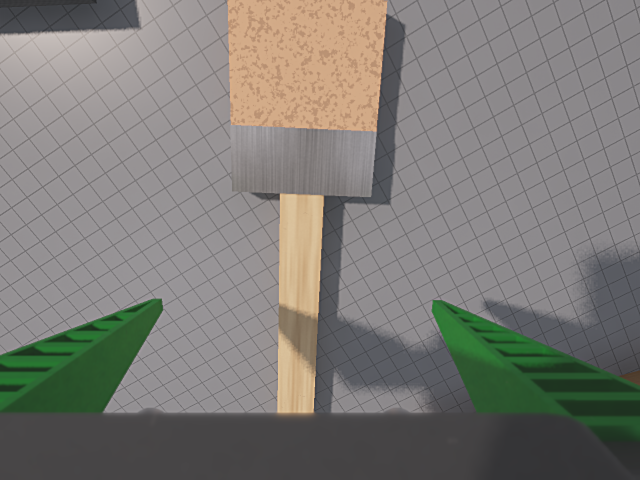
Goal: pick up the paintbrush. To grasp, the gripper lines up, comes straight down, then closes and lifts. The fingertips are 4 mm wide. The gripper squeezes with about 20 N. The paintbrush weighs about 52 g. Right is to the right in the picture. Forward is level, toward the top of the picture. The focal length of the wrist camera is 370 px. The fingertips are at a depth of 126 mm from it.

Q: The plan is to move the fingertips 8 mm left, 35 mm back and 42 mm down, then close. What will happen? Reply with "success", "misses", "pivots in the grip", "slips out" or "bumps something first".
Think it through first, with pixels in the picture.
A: Open fingertips: [189, 330] and [382, 331]
Their height above the table: 7 mm
Way in: clear.
The fingers overlap it by 5 mm from their tips.
Width at the pads: 18 mm
Once gripped, the pads press on it about 5° from head-on.
Weight: about 52 g
Center of mass: [302, 196], 65 mm horizontally from the middle of where it's gripped
The pads can hold that.
Answer: success

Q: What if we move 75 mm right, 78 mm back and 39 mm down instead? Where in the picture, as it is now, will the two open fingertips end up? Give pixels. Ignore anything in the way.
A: [361, 407] and [542, 407]

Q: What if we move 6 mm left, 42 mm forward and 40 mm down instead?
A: [174, 167] and [398, 170]

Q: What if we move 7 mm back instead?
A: [165, 321] and [430, 322]

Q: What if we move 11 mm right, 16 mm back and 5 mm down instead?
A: [203, 336] and [453, 337]
